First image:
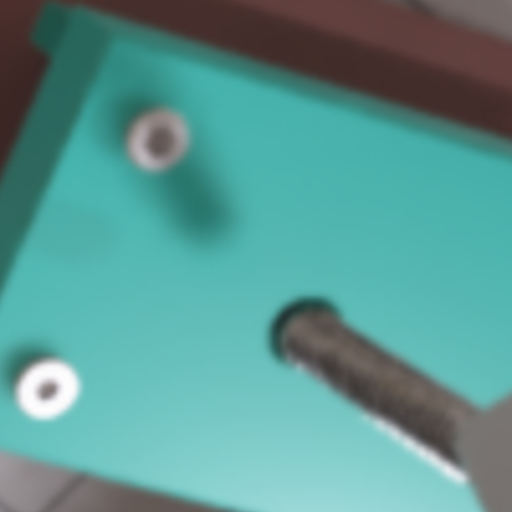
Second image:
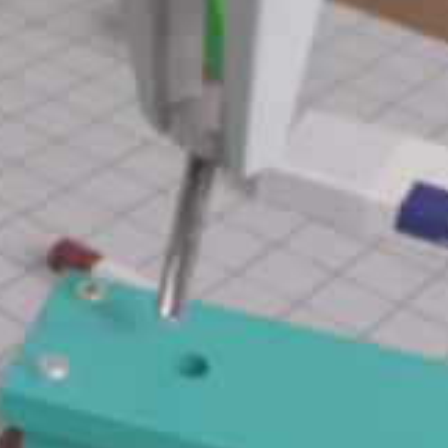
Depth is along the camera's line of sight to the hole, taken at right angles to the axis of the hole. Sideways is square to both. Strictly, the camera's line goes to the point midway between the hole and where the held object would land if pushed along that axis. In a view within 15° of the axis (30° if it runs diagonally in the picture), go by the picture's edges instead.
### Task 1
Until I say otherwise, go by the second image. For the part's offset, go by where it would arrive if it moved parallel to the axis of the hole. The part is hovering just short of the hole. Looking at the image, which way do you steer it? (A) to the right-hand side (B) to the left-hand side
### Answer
A
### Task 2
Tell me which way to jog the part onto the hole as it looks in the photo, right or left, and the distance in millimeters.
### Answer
Right, 3.7 millimeters
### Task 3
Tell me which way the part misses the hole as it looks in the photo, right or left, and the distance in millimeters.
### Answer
Left, 3.7 millimeters
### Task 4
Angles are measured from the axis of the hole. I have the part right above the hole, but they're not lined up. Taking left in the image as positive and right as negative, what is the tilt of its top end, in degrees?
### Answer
-3°
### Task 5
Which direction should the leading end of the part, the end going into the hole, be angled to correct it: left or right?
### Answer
right
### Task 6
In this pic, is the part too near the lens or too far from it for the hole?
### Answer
Too far
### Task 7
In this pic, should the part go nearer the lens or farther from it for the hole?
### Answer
Nearer
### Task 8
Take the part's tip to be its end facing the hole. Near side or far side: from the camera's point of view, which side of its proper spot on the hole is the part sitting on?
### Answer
Far side
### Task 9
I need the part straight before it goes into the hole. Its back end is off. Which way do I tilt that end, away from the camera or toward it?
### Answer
Toward the camera.
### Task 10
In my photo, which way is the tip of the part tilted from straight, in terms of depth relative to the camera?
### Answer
Toward the camera
